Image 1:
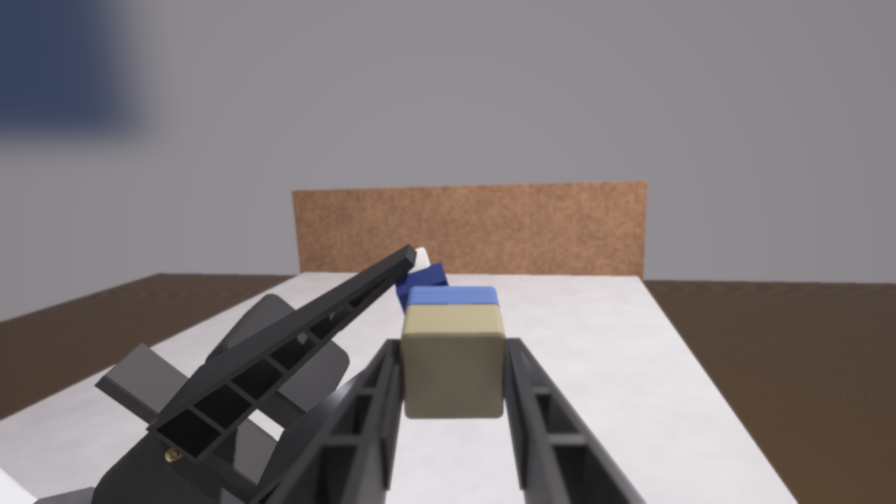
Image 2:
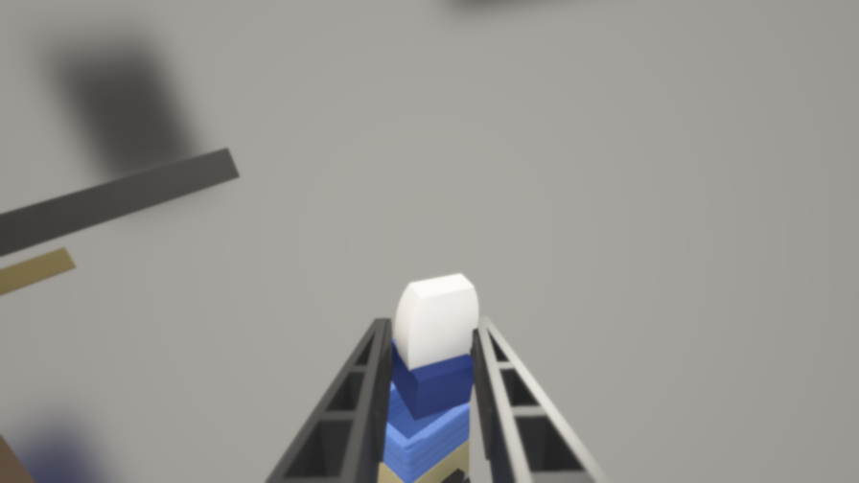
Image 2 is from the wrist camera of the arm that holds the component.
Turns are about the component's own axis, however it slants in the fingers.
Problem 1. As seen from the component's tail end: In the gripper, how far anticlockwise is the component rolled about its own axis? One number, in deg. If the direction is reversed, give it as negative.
26
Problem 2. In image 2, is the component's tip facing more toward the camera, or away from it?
Away
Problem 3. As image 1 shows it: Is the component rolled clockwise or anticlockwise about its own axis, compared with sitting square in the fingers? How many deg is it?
26 degrees clockwise
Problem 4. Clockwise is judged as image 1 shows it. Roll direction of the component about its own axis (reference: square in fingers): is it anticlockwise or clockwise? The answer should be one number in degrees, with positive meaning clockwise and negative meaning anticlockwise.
26
